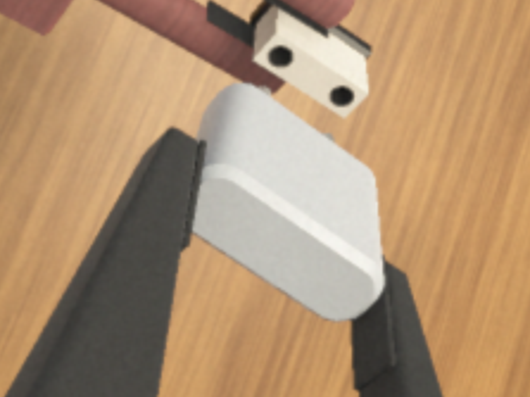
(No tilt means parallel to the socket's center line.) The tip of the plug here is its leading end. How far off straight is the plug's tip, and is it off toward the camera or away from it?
10°, away from the camera

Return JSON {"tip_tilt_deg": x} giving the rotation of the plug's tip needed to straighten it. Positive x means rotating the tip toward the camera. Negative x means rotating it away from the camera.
{"tip_tilt_deg": 10}

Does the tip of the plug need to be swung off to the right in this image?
No.

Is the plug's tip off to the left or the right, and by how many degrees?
The right, 2°

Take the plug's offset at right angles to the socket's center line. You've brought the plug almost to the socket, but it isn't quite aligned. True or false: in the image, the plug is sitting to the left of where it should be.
True

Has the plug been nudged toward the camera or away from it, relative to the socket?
Away from it

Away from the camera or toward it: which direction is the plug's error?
Away from the camera.

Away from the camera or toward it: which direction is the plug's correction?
Toward the camera.
